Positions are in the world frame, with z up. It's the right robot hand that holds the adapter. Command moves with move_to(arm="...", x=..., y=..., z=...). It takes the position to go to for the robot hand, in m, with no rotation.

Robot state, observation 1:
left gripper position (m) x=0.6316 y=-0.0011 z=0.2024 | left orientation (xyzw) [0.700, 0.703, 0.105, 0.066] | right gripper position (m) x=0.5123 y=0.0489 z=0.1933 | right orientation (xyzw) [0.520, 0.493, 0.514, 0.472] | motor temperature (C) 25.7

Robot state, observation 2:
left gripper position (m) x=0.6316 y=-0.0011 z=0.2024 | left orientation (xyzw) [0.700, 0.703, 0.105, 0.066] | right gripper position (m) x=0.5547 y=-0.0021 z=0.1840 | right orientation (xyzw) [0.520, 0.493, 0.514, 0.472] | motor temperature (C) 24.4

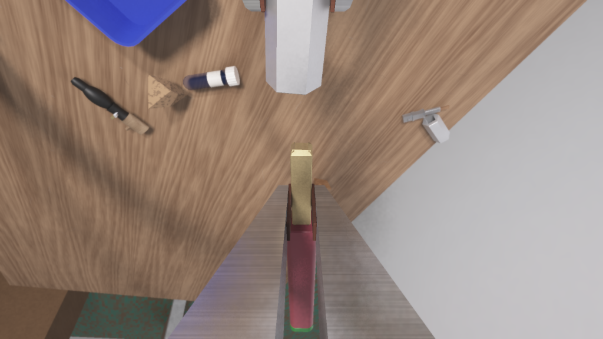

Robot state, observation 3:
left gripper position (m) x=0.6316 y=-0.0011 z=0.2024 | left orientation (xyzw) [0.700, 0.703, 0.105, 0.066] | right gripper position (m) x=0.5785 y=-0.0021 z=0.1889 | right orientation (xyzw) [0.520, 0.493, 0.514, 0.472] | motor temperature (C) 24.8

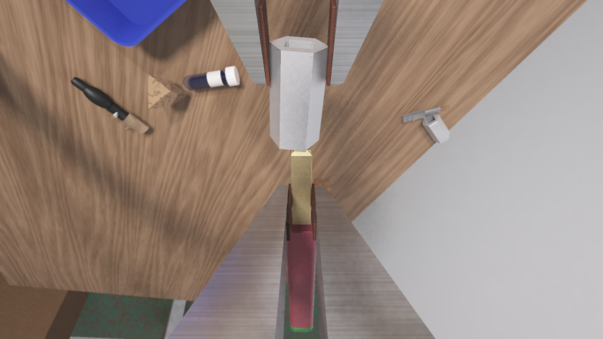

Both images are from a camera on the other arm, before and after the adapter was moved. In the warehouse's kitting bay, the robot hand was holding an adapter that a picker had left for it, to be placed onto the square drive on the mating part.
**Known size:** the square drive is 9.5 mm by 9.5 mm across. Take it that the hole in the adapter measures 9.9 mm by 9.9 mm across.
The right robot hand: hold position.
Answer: move_to(arm="right", x=0.5785, y=-0.0021, z=0.1889)
